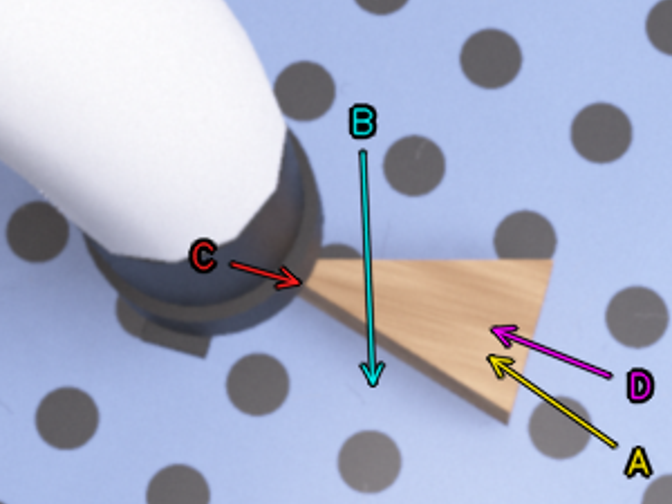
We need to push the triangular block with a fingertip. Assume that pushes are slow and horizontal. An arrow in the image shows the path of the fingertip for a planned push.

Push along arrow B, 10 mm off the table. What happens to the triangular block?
It slides, and turns counterclockwise by about 55° (seen from above).
